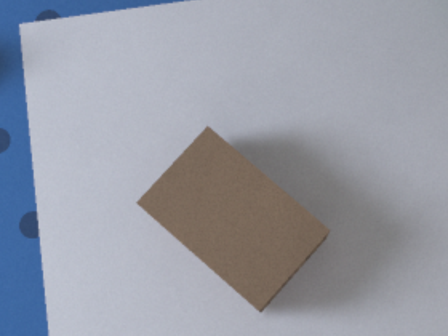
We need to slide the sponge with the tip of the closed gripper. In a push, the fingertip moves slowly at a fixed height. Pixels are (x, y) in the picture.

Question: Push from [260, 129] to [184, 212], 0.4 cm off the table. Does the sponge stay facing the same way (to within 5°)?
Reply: No.
